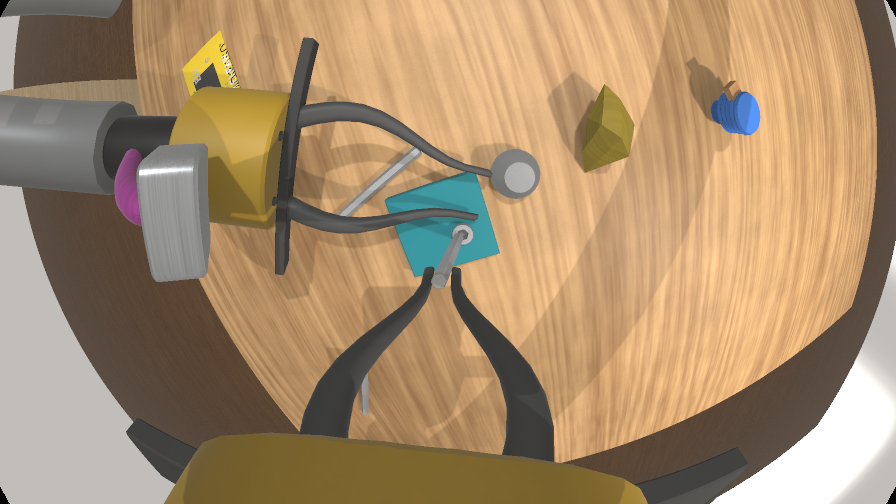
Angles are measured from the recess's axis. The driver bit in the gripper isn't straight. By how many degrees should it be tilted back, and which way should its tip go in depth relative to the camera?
5°, tip toward the camera
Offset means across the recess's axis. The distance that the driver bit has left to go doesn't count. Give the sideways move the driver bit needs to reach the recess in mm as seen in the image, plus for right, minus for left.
+3 mm
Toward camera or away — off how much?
2 mm away from the camera.
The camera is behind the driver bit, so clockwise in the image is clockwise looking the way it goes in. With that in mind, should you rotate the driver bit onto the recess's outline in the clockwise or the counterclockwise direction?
Rotate it in the counterclockwise direction.
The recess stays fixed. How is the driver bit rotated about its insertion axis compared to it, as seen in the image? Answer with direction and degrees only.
clockwise 12 degrees
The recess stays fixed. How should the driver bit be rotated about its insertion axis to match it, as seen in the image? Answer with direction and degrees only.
counterclockwise 12 degrees
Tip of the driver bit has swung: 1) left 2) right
2
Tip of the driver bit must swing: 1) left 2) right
1
